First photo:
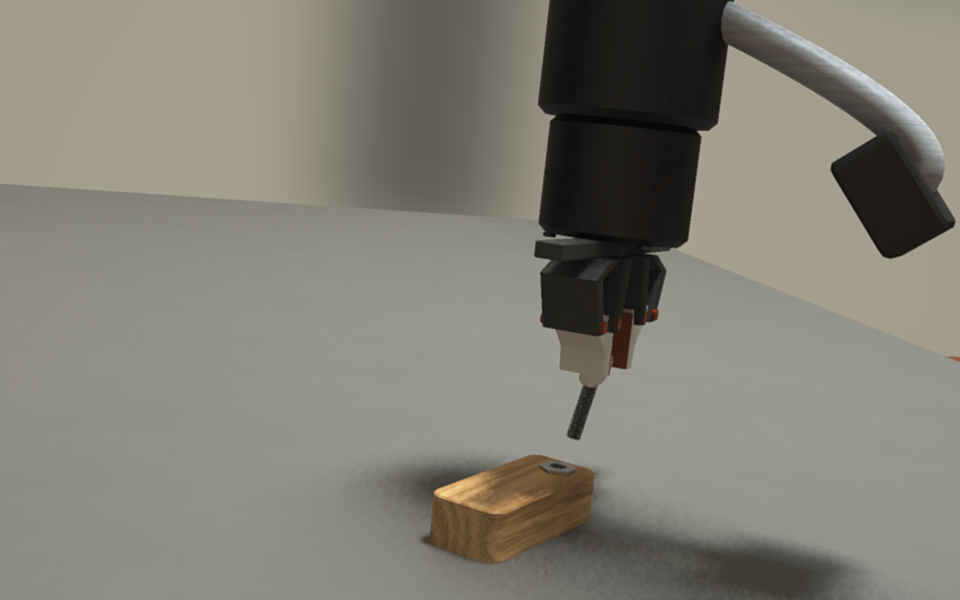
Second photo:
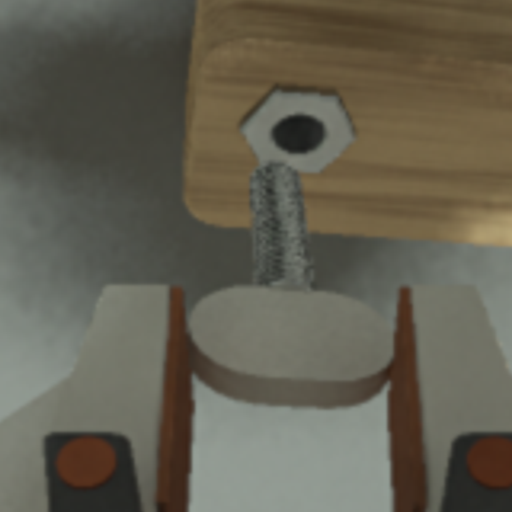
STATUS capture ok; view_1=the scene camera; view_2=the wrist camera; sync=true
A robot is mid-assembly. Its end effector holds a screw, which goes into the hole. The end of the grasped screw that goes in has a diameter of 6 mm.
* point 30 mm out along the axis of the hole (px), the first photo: (565, 392)
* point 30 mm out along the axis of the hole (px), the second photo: (314, 325)
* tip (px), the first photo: (573, 437)
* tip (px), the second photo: (275, 181)
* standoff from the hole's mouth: 11.9 mm
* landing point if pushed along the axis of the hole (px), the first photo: (570, 465)
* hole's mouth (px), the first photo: (558, 465)
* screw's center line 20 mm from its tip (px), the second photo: (284, 285)
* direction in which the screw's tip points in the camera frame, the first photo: [-0.28, 0.92, 0.27]

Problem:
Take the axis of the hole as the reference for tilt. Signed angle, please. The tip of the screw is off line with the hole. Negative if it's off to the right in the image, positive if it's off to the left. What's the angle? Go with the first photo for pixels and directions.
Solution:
12°

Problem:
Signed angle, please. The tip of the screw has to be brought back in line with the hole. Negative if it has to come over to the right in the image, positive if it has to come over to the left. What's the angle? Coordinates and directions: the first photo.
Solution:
-12°

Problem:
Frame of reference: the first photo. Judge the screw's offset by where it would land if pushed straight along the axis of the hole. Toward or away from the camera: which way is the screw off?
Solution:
Away from the camera

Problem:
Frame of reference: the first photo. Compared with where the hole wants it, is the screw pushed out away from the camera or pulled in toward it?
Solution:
Pushed out
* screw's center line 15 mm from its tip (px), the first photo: (584, 403)
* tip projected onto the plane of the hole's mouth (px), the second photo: (270, 113)
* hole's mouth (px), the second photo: (298, 135)

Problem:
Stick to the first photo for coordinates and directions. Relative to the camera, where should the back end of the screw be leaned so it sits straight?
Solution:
Away from the camera

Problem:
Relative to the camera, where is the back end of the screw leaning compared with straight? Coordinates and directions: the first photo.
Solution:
Toward the camera
